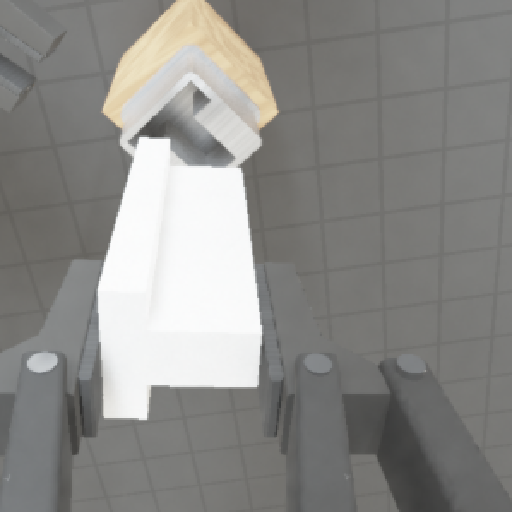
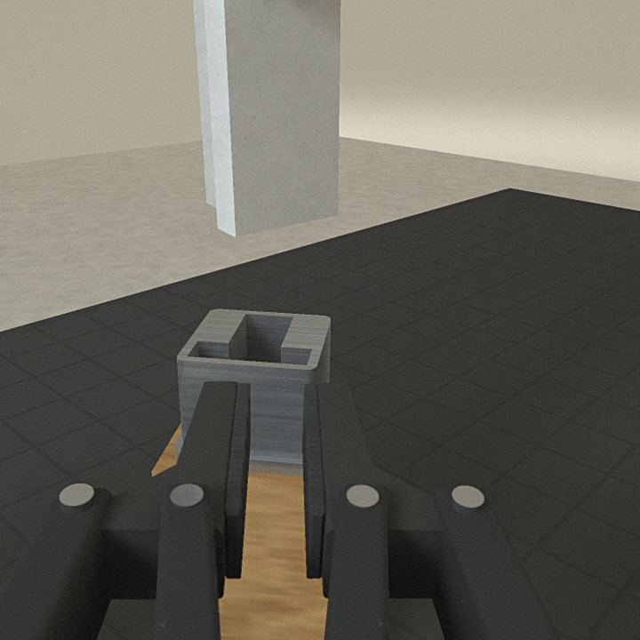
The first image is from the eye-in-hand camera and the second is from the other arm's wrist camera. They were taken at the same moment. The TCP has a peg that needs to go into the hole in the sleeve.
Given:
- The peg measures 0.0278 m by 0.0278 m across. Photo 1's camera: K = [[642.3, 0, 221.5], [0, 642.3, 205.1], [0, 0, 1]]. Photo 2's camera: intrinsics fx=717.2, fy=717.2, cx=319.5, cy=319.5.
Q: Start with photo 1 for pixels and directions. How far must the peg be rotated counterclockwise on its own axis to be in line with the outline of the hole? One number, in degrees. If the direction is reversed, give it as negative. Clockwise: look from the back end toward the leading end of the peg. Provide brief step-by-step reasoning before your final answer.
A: Across its leading end, its midline runs from (140, 185) to (240, 188)
Matched to the hole, that would run from (154, 153) to (224, 218)
So it's rolled about 44° counterclockwise
So: -44
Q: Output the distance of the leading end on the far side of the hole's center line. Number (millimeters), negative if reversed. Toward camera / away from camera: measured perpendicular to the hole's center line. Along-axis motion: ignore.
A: -0.1
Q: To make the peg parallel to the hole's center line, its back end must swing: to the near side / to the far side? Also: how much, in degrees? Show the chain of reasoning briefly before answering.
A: If it were straight, the peg would be seen about 26° from end-on
It's seen about 24° from end-on
Its back end leans 26 - 24 = 2° to the near side, so its leading end points to the far side
So: 2° to the far side
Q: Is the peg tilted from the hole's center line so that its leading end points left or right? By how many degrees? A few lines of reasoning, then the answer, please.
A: Leading end at (190, 186)
50 mm back along its center line: (184, 285)
If it were straight, that would be at (190, 292)
The difference has a component of 5.3 px left
At about 4.78 px/mm, that's 5.3 / 4.78 = 1.1 mm
Its back end leans asin(1.1 / 50) = 1° that way, so its leading end points right
So: 1° right
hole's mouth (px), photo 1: (190, 142)
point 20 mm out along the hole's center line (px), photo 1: (190, 168)
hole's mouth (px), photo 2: (258, 336)
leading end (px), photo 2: (256, 211)
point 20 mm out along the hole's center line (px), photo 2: (257, 262)
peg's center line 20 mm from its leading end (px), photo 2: (253, 126)
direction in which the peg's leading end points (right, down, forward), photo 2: [0.00, 0.91, 0.42]
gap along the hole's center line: 32.6 mm
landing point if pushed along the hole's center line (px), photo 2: (258, 336)
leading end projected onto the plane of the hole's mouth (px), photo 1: (190, 141)
